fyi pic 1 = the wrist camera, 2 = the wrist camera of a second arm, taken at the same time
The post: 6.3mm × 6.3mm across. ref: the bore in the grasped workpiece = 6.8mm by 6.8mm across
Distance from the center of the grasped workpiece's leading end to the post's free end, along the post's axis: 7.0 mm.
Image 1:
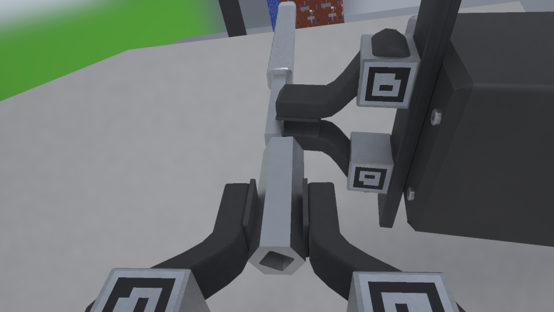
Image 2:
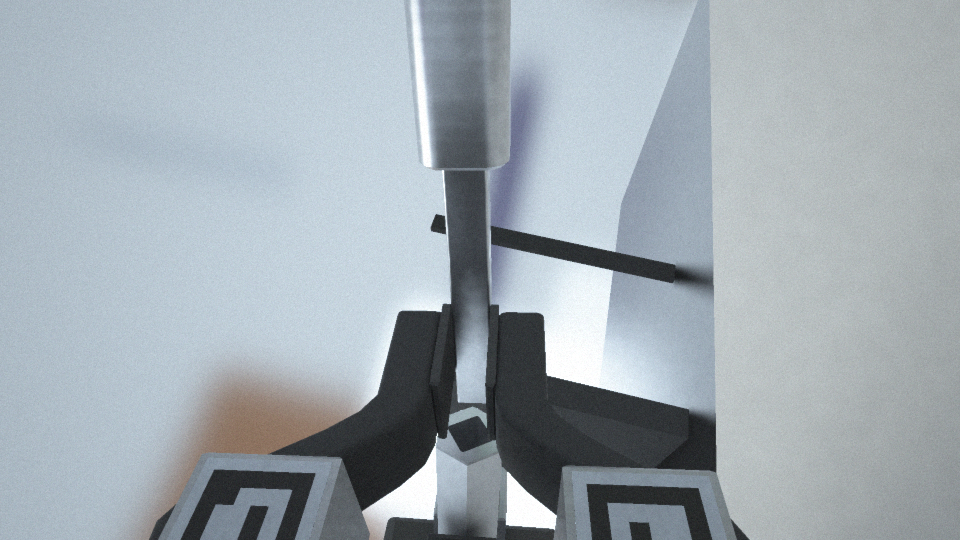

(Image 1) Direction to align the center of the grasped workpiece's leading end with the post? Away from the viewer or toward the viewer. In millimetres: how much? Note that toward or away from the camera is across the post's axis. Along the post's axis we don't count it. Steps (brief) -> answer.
Image 1: leading end at (283, 150), post at (273, 140)
Image 2: leading end at (470, 433), post at (475, 390)
Let g be the gap along the axis, d the offset away from image 1's camera, and s the offset to the right in image 1
s ≈ 4.0 mm
In image 1 it looks 3.2 mm out along the axis: 0.64 g + 0.77 d - 0.02 s = 3.2
In image 2 it looks -1.4 mm across the axis (right is positive): 1.0 d + 0.04 s = -1.4
Solving: g = 7.0 mm, d = -1.6 mm
Answer: away, 1.6 mm
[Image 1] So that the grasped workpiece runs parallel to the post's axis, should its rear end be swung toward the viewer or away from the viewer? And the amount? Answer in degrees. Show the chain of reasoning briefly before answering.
If it were straight, the grasped workpiece would be seen about 41° from end-on
It's seen about 38° from end-on
Its rear end leans 41 - 38 = 3° toward the viewer, so its leading end points away from the viewer
Answer: away, 3°
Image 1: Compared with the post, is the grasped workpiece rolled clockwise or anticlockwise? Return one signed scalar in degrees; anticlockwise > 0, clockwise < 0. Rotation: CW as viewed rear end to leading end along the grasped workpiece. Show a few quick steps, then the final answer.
Across its leading end, its midline runs from (267, 143) to (298, 157)
Matched to the post, that would run from (266, 150) to (301, 150)
So it's rolled about 30° clockwise
Answer: -30
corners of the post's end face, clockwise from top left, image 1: (264, 133), (281, 133), (282, 146), (265, 147)
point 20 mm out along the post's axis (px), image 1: (269, 179)
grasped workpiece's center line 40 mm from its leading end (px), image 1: (277, 249)
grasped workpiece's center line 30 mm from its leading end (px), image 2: (468, 527)
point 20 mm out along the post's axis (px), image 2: (478, 460)
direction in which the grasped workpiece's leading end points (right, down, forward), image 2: [0.02, -0.85, -0.53]
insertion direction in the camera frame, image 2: [-0.03, -0.85, -0.53]
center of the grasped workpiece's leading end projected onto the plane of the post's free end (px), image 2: (468, 406)
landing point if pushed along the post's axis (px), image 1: (284, 138)
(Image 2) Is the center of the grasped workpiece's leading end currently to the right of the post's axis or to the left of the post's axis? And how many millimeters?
left, 1.5 mm
